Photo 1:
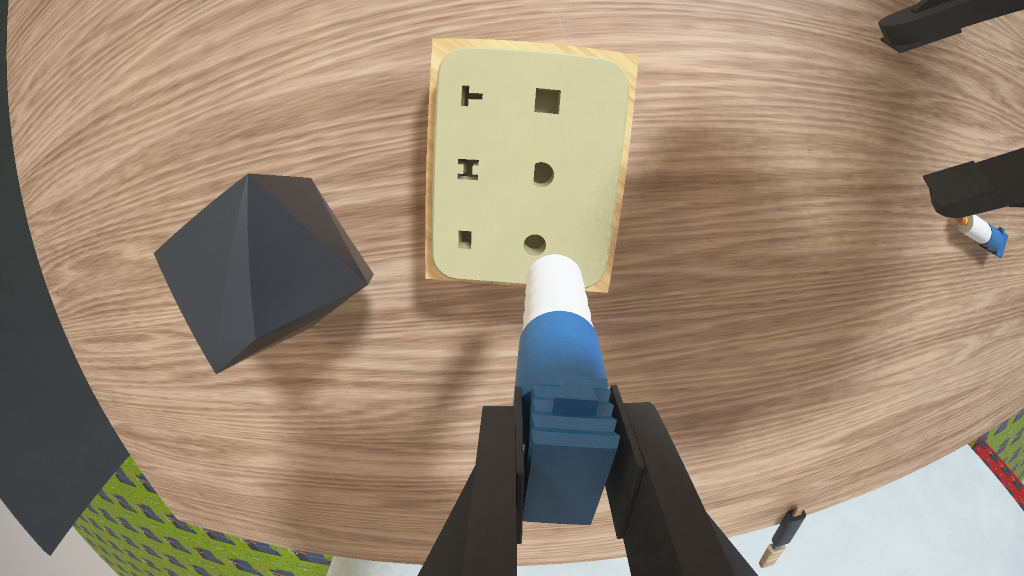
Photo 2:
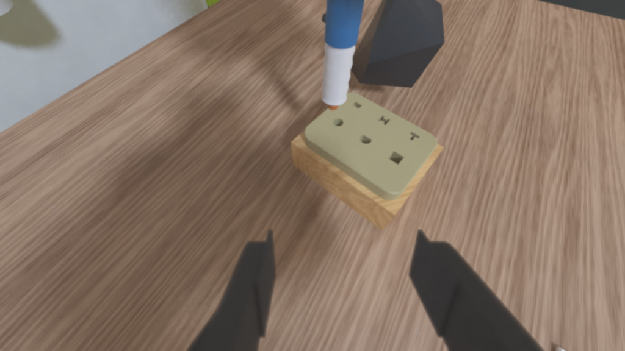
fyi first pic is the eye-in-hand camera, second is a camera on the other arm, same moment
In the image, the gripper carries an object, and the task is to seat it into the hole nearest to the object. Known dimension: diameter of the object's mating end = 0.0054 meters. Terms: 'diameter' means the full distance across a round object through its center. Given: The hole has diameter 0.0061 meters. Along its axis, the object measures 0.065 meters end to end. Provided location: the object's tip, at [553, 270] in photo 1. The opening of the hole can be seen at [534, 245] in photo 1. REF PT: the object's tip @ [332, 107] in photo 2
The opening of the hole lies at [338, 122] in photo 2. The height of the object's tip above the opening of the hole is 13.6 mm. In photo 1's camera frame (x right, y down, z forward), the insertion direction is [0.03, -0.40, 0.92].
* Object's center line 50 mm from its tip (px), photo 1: [561, 403]
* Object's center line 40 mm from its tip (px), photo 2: [342, 26]
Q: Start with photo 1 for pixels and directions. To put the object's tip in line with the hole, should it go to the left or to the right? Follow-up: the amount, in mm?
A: Left, 4.0 mm
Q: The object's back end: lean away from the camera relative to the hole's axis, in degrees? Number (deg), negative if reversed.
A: 0
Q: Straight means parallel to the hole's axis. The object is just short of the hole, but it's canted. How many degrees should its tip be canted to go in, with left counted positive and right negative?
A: +2°
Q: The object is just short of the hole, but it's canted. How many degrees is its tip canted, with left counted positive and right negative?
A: -2°
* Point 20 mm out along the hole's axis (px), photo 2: [342, 94]
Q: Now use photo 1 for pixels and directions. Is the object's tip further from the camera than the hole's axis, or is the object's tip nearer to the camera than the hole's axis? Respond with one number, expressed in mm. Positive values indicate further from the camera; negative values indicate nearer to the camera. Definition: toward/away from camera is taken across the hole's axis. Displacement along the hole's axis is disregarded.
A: 2.9
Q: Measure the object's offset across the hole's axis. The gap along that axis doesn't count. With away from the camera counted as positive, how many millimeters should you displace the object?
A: -2.9 mm
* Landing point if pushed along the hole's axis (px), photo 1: [550, 253]
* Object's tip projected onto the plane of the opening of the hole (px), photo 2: [330, 124]
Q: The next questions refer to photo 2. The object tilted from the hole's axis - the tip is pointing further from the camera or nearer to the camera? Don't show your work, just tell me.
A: Nearer
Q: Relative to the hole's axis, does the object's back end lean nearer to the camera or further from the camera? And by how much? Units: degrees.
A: Further, 2°
